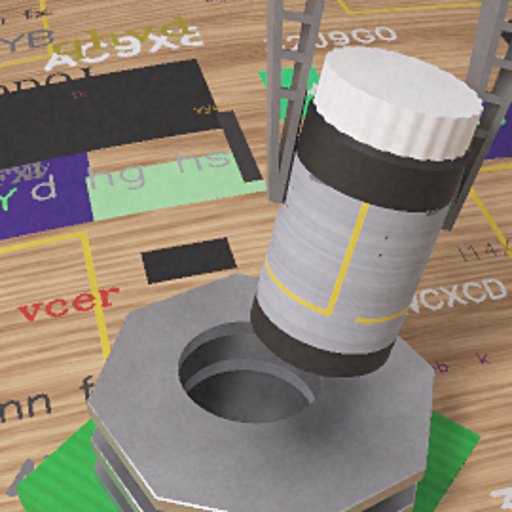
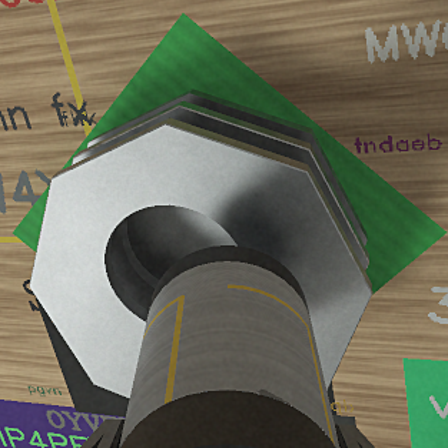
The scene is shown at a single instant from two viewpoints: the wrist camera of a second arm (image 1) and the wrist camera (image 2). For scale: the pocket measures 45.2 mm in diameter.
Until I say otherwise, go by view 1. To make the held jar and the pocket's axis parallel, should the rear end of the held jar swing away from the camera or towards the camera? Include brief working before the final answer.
If it were straight, the held jar would be seen about 49° from end-on
It's seen about 55° from end-on
Its rear end leans 55 - 49 = 6° away from the camera, so its leading end points towards the camera
=> towards
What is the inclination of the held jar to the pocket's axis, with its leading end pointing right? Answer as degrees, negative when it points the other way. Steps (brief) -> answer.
Leading end at (319, 333)
50 mm back along its center line: (368, 191)
If it were straight, that would be at (340, 194)
The difference has a component of 28.1 px right
At about 3.76 px/mm, that's 28.1 / 3.76 = 7.5 mm
Its rear end leans asin(7.5 / 50) = 9° that way, so its leading end points left
=> -9
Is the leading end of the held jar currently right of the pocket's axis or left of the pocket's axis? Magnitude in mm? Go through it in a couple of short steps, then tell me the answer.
Leading end at (319, 333), pocket at (250, 369)
Gap along the axis ≈ 15.7 mm
Pushed straight in, it lands at (313, 371)
Its miss has a component of 62.8 px right
Scale that way ≈ 3.23 px/mm
Offset = 62.8 / 3.23 = 19.4 mm
=> 19.4 mm right
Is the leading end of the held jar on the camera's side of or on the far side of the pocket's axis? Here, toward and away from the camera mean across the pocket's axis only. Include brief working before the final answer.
View 1: leading end at (319, 333), pocket at (250, 369)
View 2: leading end at (228, 312), pocket at (173, 270)
Let g be the gap along the axis, d the offset away from view 1's camera, and s the offset to the right in view 1
s ≈ 19.5 mm
In view 1 it looks 12.5 mm out along the axis: 0.72 g + 0.7 d - 0.03 s = 12.5
In view 2 it looks 4.1 mm out along the axis: 0.59 g - 0.79 d - 0.16 s = 4.1
Solving: g = 15.7 mm, d = 2.6 mm
=> far side
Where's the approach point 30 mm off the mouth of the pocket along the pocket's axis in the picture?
(257, 294)
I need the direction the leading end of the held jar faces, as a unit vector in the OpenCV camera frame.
[-0.21, 0.69, 0.70]
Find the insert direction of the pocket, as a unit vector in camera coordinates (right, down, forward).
[-0.05, 0.65, 0.76]
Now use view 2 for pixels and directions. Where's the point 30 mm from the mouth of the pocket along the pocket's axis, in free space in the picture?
(145, 333)
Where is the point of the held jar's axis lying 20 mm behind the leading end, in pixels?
(228, 359)
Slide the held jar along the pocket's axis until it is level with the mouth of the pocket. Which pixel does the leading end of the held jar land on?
(236, 280)
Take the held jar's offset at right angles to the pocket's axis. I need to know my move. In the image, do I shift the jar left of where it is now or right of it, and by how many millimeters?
Left of it, 19.0 mm
